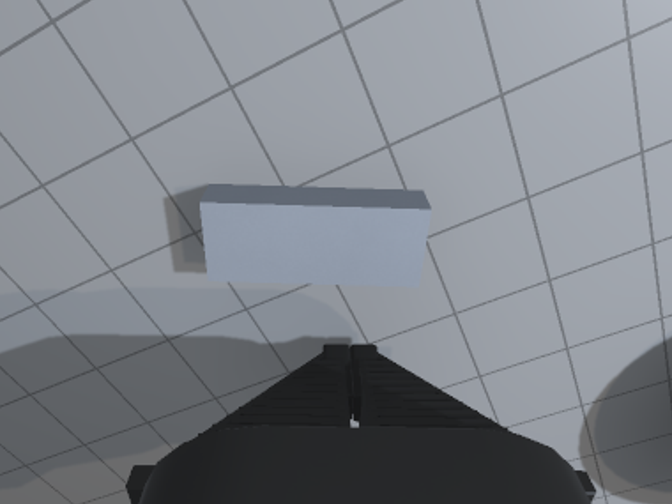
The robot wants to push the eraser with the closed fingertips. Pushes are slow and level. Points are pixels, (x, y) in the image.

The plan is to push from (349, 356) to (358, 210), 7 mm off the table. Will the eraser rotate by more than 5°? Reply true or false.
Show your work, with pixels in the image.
In the image, it goes mostly up.
The center of mass is at (315, 235).
The push's line passes right of the center of mass.
Pushing up, right of the center of mass, turns it counterclockwise.
Answer: true
